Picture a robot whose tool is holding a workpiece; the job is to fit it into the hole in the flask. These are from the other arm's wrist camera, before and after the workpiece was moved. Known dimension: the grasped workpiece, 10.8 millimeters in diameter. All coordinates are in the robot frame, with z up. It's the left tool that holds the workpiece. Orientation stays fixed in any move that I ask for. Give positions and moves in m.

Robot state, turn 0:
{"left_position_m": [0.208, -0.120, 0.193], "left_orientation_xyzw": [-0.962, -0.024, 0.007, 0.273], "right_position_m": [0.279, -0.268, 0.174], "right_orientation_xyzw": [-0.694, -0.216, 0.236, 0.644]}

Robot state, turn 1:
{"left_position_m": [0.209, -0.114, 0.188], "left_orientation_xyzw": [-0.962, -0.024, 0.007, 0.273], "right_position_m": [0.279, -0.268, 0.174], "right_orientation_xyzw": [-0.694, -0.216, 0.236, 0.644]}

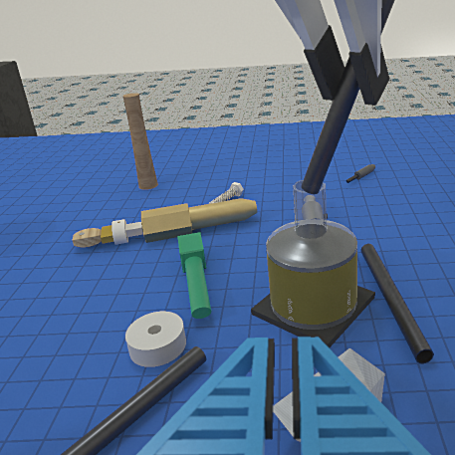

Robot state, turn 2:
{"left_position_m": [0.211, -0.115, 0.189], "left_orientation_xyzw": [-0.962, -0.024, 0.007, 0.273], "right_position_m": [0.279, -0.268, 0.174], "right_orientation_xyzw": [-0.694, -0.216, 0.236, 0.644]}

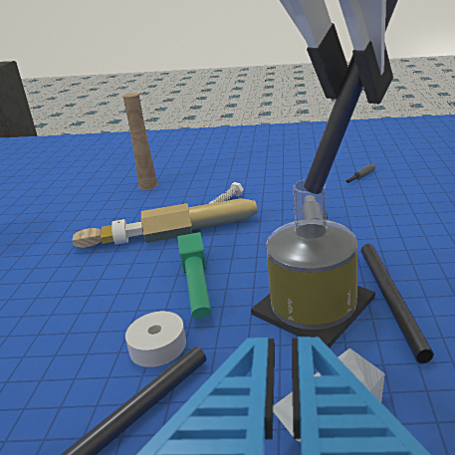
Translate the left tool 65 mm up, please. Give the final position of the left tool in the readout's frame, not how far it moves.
[0.211, -0.115, 0.254]
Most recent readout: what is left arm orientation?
[-0.962, -0.024, 0.007, 0.273]
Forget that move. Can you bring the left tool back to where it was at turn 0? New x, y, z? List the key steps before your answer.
Now at [0.211, -0.115, 0.189]
Move by [-0.003, -0.005, 0.004]
x: 0.211 - 0.003 = 0.208
y: -0.115 - 0.005 = -0.120
z: 0.189 + 0.004 = 0.193
Final answer: [0.208, -0.120, 0.193]
